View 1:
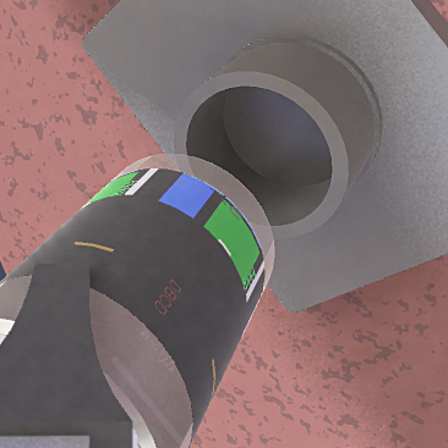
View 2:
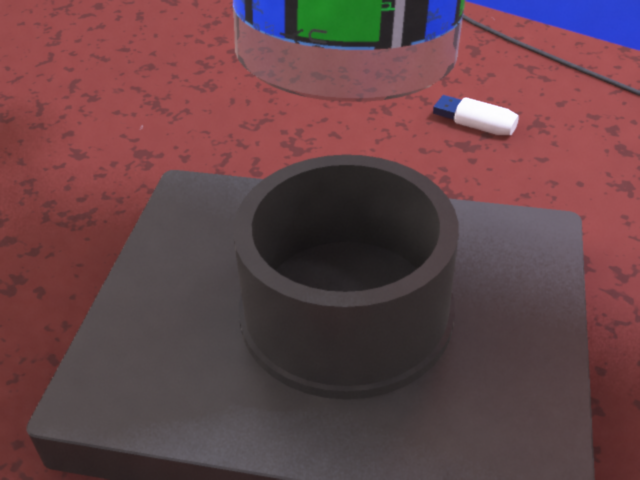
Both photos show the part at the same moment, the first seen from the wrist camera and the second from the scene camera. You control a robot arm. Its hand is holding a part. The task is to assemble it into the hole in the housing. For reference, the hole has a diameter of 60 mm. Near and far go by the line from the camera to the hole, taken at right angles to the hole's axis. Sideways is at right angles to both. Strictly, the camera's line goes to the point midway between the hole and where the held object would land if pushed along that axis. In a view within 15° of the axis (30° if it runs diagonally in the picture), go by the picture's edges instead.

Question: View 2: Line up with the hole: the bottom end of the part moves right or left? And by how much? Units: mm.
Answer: Left, 0.5 mm
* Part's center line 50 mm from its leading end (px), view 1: (119, 323)
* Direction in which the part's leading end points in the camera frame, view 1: [0.44, -0.37, 0.82]
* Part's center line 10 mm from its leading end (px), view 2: (347, 18)
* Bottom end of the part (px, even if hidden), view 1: (185, 235)
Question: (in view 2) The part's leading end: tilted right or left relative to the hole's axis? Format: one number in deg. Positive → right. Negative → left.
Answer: -3.1
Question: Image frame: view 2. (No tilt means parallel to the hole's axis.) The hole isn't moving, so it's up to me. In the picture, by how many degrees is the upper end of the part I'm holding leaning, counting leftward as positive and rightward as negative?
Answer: -3.1°
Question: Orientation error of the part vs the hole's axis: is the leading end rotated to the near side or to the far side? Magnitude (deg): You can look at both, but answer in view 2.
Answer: Near side, 6.9 degrees
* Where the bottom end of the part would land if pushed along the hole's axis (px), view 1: (256, 159)
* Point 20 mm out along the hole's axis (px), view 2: (344, 173)
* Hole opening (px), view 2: (345, 222)
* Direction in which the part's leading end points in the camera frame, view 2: [-0.03, 0.80, 0.60]
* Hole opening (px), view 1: (254, 158)
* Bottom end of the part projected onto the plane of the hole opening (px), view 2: (346, 222)
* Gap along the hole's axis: 60.2 mm
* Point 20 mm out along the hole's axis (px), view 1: (234, 180)
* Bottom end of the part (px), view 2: (345, 55)
